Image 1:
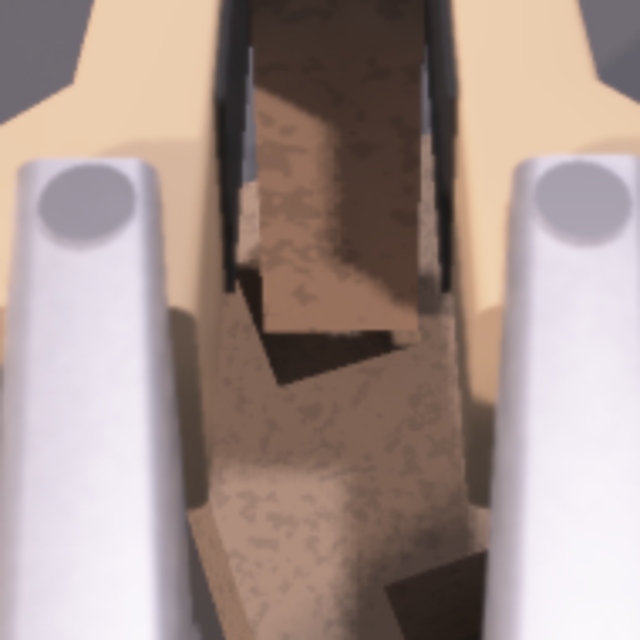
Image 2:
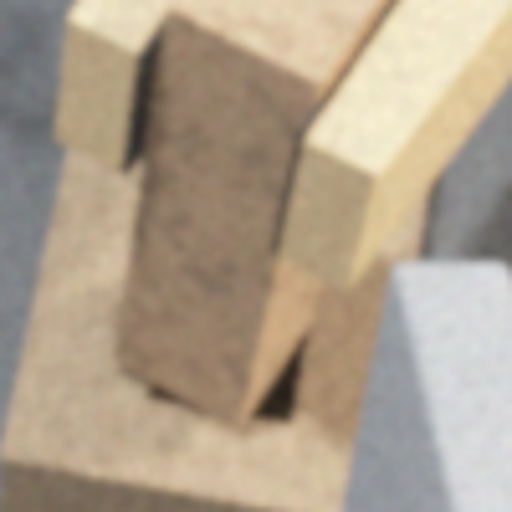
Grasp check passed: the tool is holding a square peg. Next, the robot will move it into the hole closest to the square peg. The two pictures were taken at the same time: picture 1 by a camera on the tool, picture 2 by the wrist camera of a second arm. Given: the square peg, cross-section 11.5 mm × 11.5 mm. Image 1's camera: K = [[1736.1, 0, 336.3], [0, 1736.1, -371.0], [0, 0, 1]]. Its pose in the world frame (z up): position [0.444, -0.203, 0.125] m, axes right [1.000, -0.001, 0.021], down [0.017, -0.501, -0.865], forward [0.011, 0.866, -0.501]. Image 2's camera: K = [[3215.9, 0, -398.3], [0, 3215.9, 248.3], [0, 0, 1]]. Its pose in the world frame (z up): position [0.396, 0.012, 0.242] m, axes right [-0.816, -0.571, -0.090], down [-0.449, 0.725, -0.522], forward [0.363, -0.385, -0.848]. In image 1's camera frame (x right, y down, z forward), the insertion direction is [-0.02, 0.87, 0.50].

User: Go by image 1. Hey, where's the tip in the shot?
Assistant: (340, 267)

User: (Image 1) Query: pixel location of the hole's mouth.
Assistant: (325, 302)

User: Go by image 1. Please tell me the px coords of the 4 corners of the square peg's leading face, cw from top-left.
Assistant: (269, 209), (411, 208), (417, 330), (264, 331)

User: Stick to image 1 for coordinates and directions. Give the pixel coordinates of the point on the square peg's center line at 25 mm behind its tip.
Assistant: (338, 31)

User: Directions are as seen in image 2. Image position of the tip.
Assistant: (211, 341)

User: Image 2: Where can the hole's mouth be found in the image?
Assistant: (230, 349)

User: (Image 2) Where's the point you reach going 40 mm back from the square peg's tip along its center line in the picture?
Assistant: (269, 60)

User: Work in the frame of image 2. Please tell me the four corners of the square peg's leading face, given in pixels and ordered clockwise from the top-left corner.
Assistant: (184, 256), (310, 323), (239, 429), (112, 360)

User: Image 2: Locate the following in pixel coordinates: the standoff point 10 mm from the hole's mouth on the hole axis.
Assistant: (239, 286)

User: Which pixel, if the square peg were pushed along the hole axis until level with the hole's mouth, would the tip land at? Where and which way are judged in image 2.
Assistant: (209, 356)

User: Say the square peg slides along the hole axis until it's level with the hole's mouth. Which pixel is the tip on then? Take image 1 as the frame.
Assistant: (339, 288)

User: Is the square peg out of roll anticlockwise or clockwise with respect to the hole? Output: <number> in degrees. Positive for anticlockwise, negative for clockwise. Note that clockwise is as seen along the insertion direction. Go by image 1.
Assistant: -20

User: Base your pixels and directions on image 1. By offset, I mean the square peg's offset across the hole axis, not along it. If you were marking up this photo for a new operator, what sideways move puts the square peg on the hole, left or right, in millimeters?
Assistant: Left, 1 mm

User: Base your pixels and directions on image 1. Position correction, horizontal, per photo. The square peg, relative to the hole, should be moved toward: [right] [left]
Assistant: Left

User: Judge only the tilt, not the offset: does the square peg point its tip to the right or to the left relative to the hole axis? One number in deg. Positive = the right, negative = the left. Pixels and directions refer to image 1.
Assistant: 2

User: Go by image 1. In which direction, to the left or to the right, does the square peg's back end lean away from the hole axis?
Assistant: left

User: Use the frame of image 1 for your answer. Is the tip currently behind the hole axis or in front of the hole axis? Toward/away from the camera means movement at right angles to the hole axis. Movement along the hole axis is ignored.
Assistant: behind

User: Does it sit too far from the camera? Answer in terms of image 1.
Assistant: Yes.

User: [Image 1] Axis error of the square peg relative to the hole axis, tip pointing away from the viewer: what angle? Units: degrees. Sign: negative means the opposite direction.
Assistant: 1

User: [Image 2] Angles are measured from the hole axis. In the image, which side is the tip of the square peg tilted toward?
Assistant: Left

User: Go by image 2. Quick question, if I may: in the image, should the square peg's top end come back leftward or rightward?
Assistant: It should come back 2° leftward.

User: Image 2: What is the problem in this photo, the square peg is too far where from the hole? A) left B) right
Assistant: A

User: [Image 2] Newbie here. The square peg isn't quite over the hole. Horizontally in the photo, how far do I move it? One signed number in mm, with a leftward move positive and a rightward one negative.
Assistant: -2 mm
